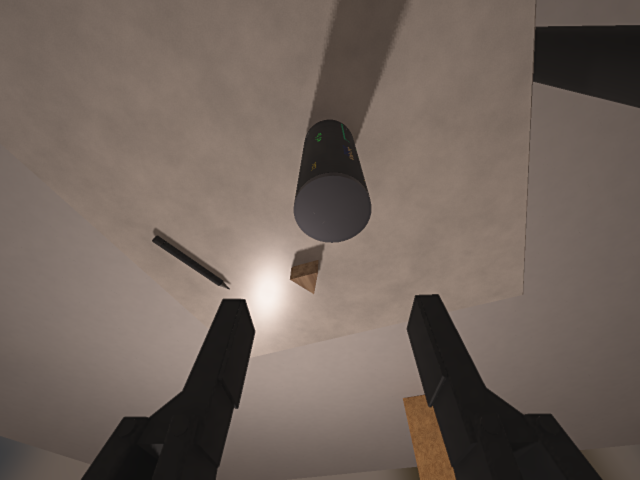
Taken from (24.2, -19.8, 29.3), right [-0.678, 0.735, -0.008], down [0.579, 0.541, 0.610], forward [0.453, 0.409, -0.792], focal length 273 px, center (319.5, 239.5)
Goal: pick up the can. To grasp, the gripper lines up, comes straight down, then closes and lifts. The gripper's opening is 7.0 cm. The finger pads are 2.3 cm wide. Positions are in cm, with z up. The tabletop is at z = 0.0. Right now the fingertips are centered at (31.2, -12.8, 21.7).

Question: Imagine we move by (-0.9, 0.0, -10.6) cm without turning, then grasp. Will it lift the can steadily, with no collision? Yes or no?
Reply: Yes

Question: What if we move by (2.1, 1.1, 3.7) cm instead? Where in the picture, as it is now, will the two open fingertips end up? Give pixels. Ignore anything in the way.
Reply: (224, 430) and (405, 429)

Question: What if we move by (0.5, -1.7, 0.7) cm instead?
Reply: (205, 317) and (377, 313)
